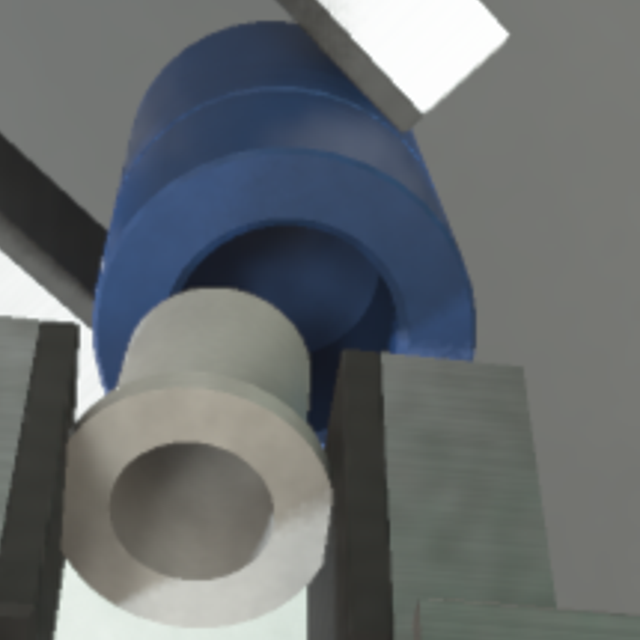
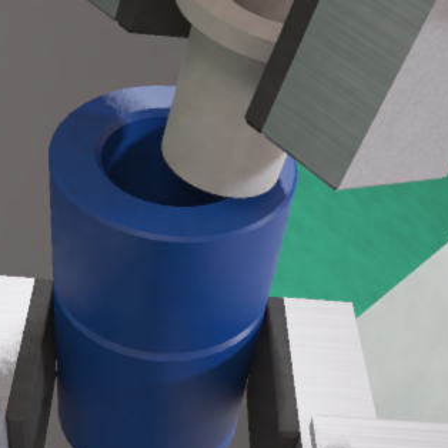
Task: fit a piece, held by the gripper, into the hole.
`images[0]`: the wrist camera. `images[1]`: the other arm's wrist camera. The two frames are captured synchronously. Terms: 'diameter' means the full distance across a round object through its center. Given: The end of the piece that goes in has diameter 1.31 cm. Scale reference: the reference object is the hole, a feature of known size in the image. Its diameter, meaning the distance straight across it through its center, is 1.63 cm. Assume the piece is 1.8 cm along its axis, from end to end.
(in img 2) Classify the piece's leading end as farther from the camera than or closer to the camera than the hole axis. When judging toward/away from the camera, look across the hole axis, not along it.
closer

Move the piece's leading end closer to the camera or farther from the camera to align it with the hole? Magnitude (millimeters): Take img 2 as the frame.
2 mm farther

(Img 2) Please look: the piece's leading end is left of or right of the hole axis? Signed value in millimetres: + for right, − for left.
5

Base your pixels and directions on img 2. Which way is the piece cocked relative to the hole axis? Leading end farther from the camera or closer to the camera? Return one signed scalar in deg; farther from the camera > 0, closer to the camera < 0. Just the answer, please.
-2

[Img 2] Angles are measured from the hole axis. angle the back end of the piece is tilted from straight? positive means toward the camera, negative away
-2°

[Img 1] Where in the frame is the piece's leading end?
(218, 371)

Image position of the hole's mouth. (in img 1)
(285, 337)

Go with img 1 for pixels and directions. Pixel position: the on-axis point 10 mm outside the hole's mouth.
(290, 390)

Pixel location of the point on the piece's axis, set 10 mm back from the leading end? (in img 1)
(204, 442)

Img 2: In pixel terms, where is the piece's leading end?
(220, 157)

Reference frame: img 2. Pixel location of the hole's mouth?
(175, 154)

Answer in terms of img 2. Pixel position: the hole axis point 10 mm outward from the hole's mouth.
(183, 73)

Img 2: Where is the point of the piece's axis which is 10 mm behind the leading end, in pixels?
(247, 76)

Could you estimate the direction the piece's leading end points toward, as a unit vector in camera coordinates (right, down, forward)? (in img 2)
[-0.24, 0.65, 0.72]

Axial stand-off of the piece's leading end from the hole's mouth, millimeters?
1 mm

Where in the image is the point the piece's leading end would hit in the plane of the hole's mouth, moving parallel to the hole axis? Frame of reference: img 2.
(219, 168)

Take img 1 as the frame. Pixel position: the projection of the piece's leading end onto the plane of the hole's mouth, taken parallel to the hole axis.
(218, 363)
